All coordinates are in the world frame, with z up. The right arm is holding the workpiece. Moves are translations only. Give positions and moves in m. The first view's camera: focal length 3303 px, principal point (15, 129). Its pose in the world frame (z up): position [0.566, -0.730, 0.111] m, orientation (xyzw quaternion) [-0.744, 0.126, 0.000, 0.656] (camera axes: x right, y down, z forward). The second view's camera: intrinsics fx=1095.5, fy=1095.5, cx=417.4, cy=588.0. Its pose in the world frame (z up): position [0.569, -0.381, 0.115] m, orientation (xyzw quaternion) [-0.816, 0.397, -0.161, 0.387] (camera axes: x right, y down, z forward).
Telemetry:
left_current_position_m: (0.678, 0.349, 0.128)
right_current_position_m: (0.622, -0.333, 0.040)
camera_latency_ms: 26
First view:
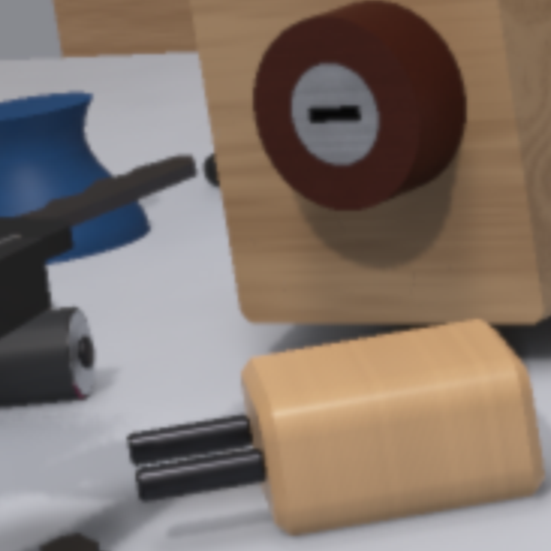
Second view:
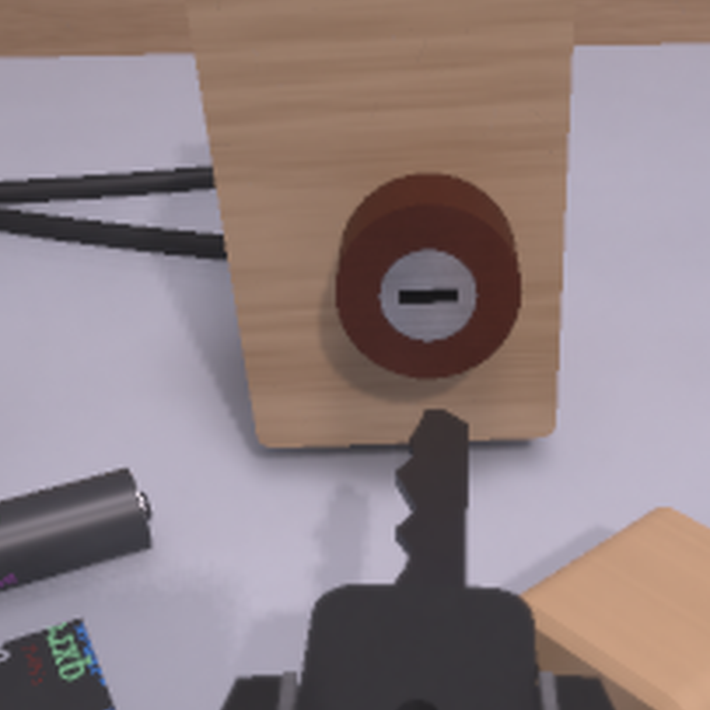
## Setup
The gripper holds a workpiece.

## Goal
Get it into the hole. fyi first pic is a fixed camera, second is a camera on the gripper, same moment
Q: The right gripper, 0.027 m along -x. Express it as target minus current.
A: (-0.027, 0.000, 0.000)
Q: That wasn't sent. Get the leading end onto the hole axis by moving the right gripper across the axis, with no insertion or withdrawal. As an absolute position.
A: (0.622, -0.333, 0.039)
